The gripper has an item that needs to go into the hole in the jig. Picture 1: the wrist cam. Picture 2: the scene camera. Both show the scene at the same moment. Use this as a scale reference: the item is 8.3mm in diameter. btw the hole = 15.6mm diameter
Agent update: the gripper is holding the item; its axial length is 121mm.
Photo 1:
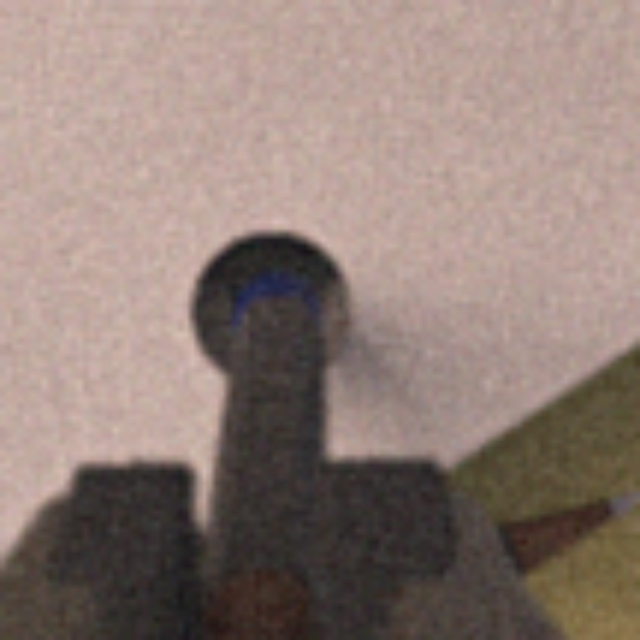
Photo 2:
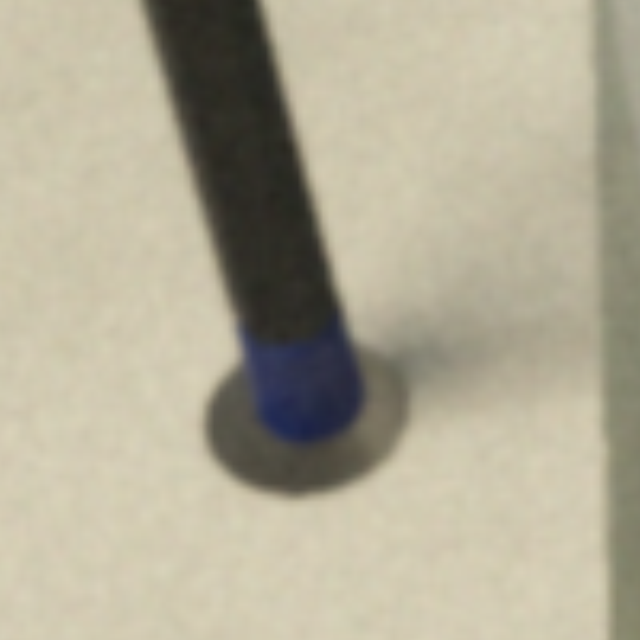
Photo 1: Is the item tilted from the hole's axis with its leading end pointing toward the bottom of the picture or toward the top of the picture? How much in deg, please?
0 degrees
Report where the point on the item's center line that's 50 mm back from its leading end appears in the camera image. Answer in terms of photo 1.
(273, 426)
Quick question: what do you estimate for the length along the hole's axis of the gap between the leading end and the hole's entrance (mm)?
0 mm
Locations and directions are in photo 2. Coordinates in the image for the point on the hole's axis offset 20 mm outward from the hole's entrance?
(261, 245)
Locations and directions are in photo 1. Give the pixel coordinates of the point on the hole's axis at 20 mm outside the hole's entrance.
(270, 350)
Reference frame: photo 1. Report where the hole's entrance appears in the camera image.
(271, 311)
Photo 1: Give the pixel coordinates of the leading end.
(279, 313)
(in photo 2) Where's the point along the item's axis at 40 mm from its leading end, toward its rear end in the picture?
(216, 56)
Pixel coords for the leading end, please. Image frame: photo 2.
(314, 408)
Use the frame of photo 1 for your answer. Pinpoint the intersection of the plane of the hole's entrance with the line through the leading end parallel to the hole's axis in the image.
(279, 313)
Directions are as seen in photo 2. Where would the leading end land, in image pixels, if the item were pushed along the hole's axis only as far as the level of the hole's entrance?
(314, 410)
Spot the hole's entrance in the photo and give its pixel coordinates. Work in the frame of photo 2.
(306, 416)
